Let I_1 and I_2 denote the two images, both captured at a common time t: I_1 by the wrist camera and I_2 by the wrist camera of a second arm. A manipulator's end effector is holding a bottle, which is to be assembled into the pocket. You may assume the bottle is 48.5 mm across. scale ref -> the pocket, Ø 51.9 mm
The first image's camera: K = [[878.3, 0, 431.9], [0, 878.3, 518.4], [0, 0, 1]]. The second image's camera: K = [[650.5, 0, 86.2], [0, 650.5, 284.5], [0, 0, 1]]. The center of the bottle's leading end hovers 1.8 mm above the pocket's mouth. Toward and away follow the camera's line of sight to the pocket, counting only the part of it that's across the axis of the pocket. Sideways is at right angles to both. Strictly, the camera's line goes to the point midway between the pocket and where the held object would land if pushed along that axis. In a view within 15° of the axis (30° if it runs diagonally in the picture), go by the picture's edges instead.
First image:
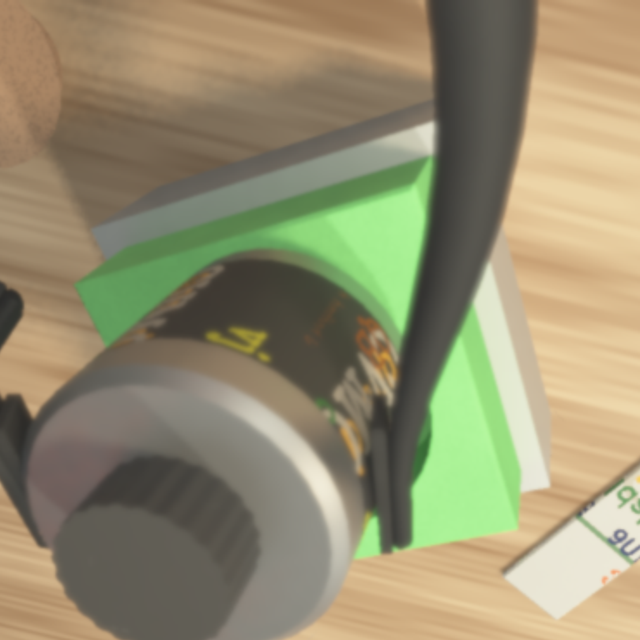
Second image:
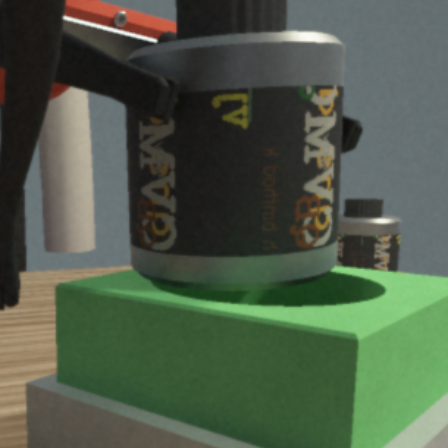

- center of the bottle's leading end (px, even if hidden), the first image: (290, 373)
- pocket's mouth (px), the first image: (301, 419)
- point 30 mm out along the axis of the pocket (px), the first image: (258, 501)
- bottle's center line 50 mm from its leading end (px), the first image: (182, 524)
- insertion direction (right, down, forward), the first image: [0.12, -0.55, 0.83]
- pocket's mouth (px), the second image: (263, 282)
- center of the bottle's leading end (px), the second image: (230, 268)
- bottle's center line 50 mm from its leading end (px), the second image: (230, 53)
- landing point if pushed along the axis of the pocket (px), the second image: (230, 276)
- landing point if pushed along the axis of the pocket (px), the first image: (293, 369)
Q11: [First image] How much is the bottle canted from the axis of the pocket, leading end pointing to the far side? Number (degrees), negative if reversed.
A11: -2.7
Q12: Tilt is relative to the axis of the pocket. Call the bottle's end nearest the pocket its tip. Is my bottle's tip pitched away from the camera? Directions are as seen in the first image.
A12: No.
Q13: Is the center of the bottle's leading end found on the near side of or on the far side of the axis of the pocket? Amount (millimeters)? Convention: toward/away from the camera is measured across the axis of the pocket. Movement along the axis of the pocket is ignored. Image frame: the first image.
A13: near side, 8.7 mm
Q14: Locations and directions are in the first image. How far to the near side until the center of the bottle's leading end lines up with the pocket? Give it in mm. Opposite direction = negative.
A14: -8.7
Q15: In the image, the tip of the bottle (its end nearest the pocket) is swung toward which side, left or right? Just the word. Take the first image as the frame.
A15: right
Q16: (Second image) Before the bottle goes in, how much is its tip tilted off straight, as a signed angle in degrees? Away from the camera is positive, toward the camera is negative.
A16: +3.1°
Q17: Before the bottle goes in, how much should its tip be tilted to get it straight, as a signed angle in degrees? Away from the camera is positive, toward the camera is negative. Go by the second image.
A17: -3.1°
